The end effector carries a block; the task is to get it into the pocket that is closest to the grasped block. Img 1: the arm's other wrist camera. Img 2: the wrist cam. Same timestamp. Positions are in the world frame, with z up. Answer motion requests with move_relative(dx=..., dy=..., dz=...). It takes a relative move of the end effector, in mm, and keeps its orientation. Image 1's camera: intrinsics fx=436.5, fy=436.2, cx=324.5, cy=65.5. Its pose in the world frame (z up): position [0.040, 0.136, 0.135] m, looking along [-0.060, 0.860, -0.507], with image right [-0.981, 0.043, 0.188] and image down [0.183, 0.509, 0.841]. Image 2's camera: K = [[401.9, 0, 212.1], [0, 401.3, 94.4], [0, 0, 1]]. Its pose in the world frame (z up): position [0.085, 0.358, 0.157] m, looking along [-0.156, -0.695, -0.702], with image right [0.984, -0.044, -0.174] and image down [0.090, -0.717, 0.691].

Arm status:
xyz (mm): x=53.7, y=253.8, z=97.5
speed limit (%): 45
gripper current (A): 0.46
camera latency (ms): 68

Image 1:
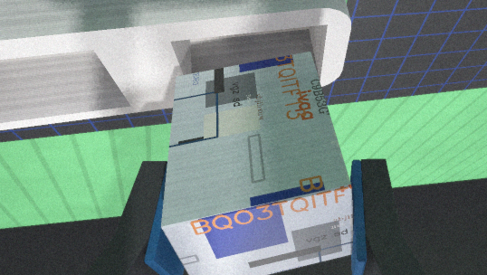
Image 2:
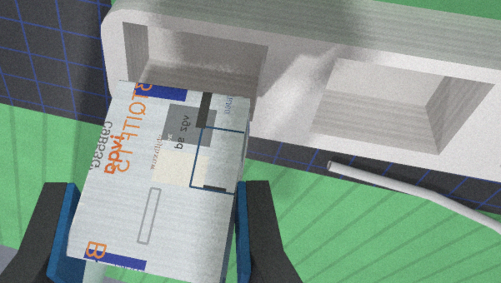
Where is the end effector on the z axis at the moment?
97.5 mm
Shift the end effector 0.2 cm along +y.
move_relative(dx=0.0, dy=2.0, dz=0.0)
